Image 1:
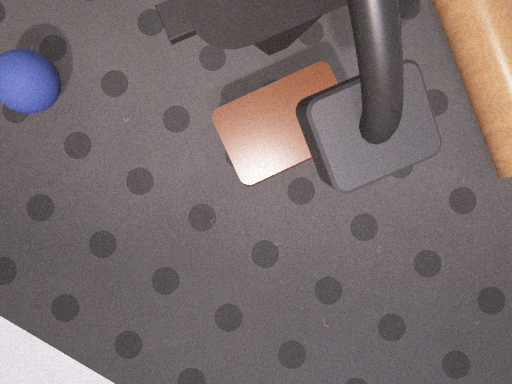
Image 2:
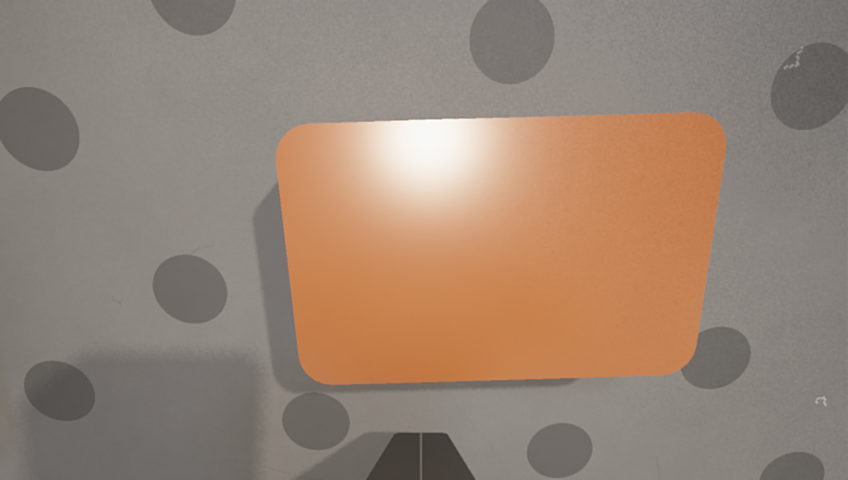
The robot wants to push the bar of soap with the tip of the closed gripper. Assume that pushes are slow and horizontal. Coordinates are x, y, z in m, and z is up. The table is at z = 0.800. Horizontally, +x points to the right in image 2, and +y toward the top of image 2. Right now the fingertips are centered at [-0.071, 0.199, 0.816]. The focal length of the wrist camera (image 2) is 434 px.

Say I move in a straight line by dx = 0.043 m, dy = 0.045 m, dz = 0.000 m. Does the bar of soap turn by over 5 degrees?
Yes.
